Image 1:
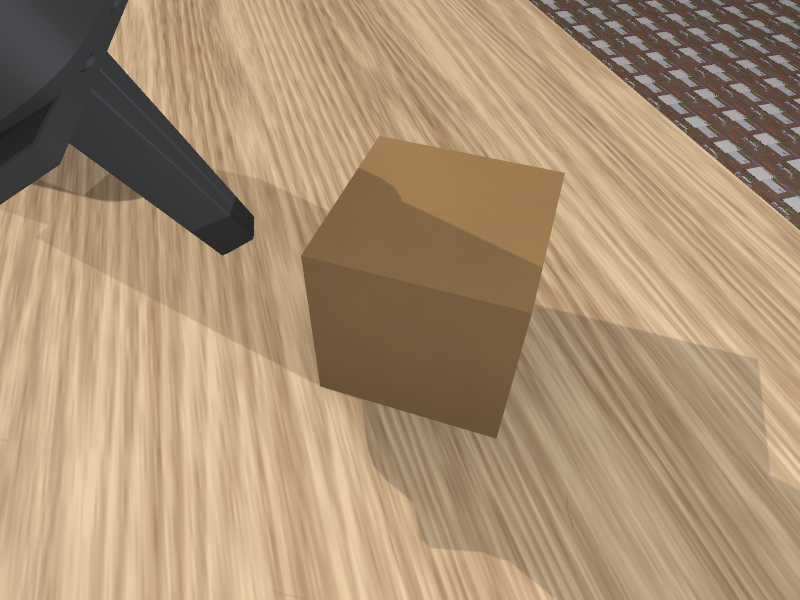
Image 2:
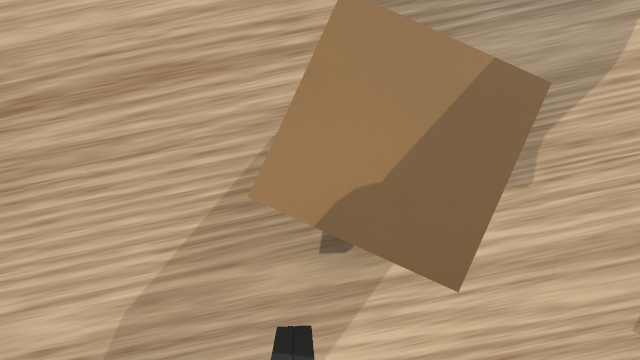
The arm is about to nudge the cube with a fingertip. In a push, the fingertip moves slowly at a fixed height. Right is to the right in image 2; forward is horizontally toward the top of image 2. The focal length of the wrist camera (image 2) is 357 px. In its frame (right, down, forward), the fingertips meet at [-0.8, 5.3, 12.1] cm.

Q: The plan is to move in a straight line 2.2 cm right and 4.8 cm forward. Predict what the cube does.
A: It slides along with almost no turn.

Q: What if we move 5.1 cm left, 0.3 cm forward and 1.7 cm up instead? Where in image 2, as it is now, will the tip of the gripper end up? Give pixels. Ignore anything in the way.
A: [114, 353]

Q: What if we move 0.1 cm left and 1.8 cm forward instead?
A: [294, 284]
